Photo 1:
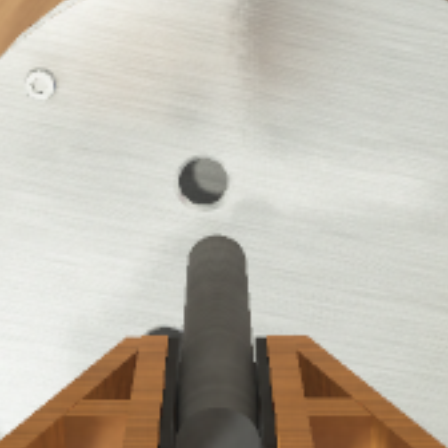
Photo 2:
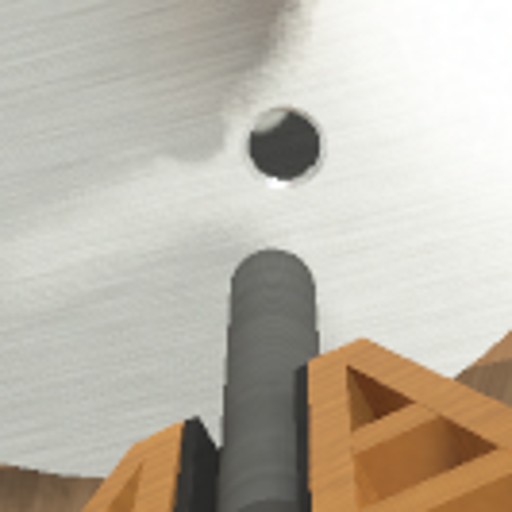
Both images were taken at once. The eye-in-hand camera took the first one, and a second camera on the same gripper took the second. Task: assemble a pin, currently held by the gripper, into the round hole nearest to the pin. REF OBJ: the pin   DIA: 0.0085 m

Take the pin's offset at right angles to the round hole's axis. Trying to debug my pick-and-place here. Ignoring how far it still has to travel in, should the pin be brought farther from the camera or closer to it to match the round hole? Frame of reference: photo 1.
Farther

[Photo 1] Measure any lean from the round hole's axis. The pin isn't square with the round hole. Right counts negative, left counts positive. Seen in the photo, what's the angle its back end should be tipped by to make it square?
-2°

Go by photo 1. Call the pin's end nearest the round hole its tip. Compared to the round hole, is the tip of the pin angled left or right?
Right.

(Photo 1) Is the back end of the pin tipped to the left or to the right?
left

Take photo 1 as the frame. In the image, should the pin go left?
Yes
